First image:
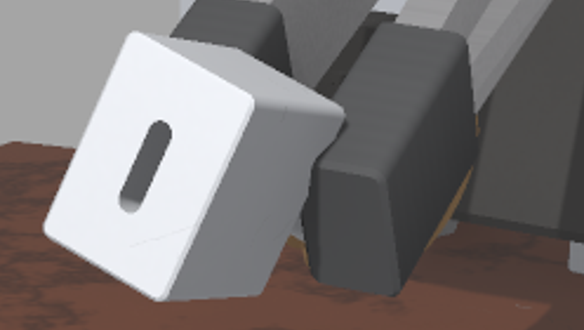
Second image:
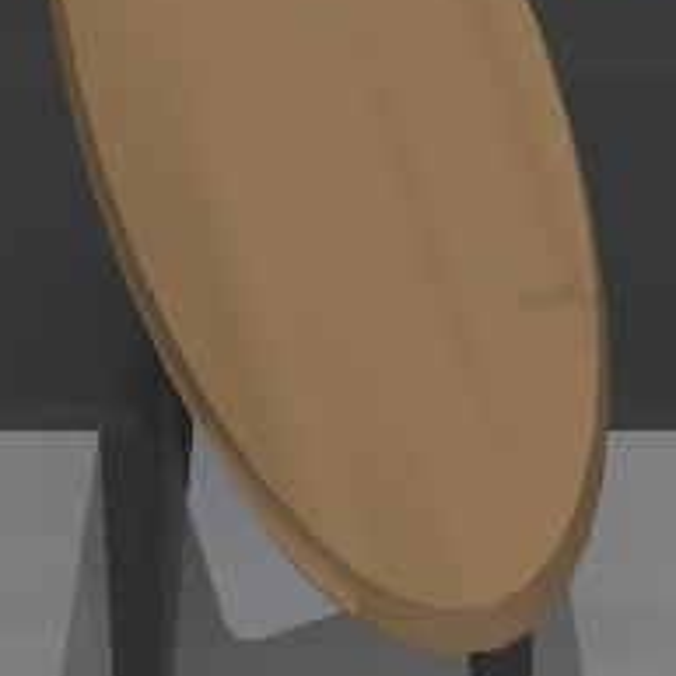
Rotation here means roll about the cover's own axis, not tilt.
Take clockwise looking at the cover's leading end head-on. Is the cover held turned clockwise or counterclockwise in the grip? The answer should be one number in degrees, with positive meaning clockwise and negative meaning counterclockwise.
18
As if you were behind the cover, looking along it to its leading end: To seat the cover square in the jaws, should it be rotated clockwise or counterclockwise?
clockwise
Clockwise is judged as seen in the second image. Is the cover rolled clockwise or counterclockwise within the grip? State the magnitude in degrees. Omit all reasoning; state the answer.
18 degrees counterclockwise
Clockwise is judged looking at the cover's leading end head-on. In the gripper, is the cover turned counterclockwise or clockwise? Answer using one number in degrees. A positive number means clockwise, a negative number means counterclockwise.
18
